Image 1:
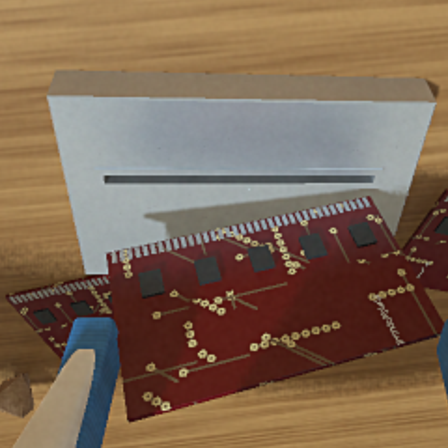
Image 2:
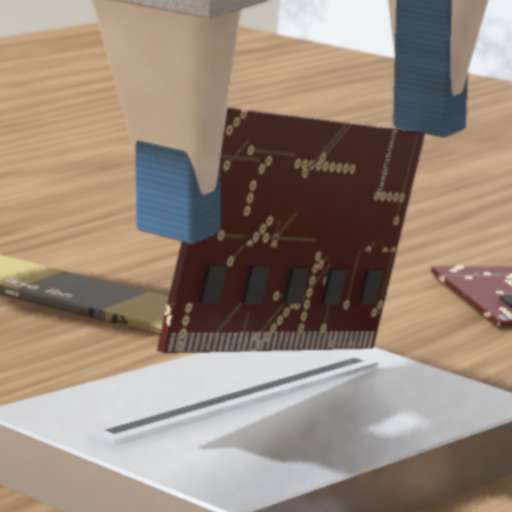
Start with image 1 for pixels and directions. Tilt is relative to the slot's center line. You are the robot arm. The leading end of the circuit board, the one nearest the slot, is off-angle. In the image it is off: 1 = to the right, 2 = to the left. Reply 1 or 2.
2
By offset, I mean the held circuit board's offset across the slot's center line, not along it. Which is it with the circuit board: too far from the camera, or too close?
Too far from the camera, 7 mm.
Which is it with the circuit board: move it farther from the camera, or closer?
Move it closer to the camera, 7 mm.
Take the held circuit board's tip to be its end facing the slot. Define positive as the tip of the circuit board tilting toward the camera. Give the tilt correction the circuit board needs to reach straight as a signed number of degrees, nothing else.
-2
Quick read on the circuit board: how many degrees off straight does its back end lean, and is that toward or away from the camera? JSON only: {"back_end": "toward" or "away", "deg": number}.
{"back_end": "away", "deg": 2}
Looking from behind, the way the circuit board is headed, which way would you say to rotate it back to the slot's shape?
Clockwise.
